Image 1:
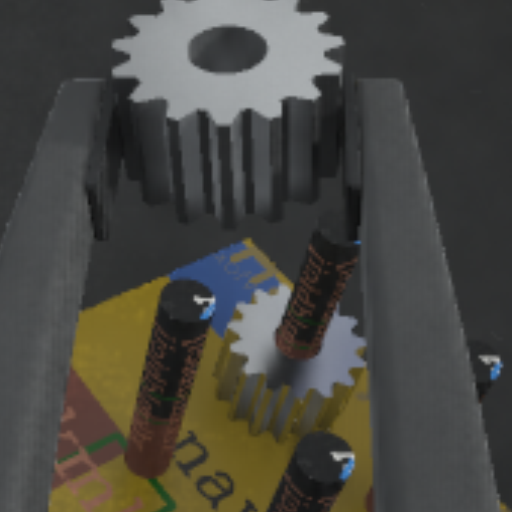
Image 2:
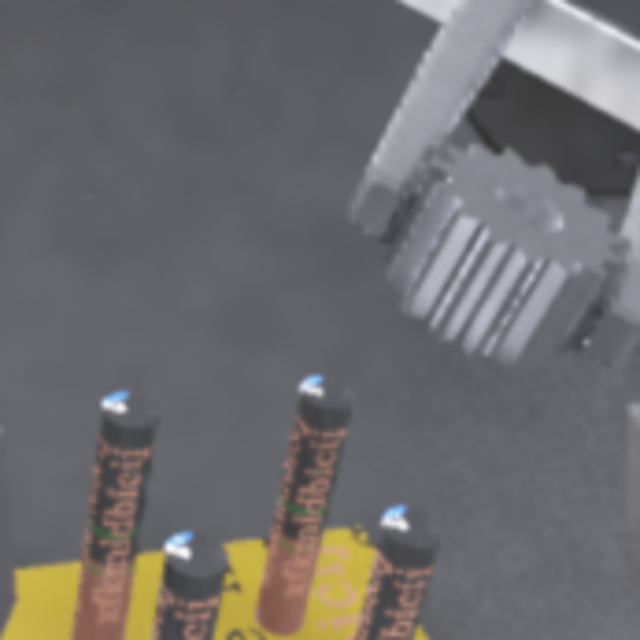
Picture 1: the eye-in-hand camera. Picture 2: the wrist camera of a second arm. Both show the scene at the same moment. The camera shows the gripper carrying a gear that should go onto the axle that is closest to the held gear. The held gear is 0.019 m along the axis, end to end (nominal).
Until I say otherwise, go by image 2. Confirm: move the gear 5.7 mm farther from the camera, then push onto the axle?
Not yet. That move goes the wrong way. Tilt the gear's rear end 13 degrees left, pivoting on its leading end. Shift the gear 5.7 mm closer to the camera. Then push it straight on.
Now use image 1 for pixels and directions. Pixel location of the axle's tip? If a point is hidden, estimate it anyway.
(187, 300)
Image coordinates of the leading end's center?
(232, 152)
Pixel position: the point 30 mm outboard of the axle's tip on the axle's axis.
(217, 186)
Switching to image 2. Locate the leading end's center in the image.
(475, 301)
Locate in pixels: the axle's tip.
(413, 527)
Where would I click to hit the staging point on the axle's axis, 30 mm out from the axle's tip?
(450, 384)
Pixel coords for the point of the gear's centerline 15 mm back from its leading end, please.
(517, 229)
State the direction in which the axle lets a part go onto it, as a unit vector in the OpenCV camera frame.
[-0.17, 0.87, 0.47]
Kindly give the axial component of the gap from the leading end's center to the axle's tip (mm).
43.1 mm
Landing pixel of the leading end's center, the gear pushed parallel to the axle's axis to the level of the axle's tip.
(421, 508)
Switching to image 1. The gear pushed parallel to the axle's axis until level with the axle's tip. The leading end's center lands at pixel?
(186, 324)
